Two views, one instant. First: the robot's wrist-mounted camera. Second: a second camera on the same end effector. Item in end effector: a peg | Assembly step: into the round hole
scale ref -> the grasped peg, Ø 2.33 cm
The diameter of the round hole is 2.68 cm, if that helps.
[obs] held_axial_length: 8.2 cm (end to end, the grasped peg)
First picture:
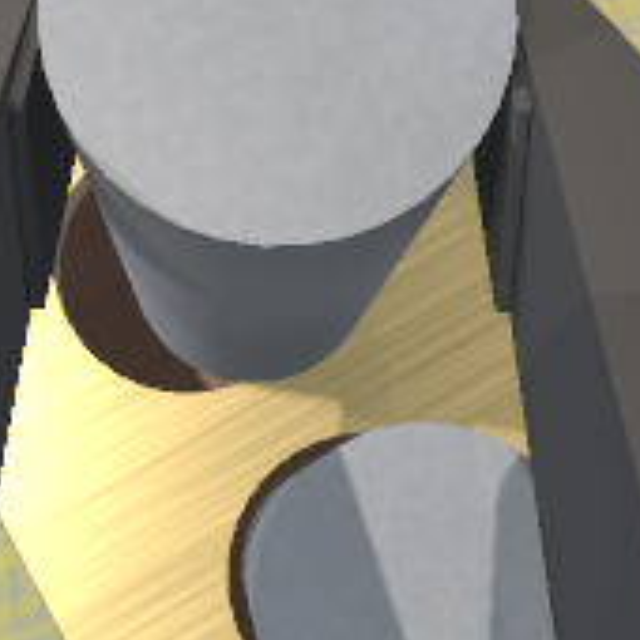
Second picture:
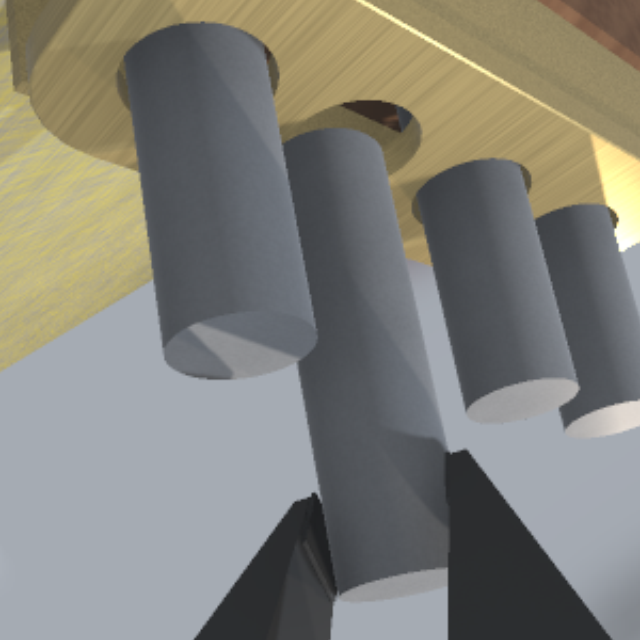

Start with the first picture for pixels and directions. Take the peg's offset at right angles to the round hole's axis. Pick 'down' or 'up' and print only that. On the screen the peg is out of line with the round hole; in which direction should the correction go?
up

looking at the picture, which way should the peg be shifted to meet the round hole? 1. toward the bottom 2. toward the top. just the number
2

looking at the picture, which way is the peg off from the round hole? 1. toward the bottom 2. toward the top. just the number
1

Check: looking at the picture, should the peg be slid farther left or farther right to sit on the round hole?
Farther left

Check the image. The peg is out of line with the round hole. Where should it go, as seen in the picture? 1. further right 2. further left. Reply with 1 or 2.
2
